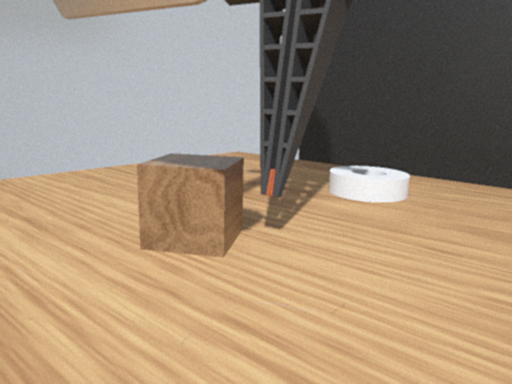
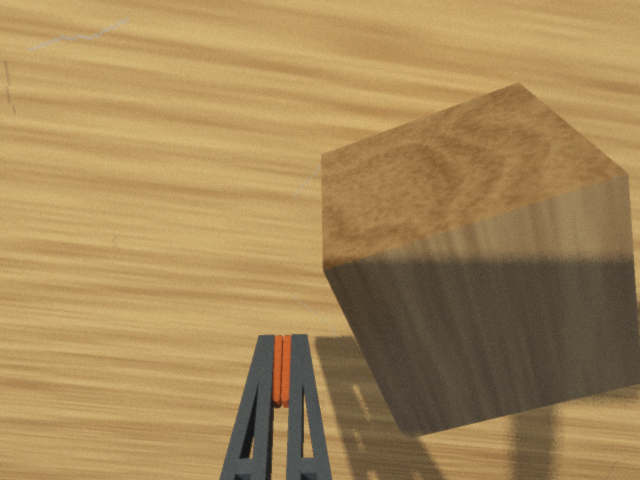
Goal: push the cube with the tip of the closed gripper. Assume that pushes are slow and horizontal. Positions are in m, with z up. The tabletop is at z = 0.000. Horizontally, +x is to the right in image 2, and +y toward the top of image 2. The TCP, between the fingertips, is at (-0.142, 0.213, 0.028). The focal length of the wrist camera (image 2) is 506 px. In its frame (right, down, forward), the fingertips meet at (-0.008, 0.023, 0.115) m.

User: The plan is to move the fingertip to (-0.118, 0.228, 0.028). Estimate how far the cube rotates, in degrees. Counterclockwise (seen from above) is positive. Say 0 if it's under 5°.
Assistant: 0

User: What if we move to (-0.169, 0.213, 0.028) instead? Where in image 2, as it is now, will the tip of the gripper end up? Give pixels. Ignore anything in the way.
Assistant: (164, 339)
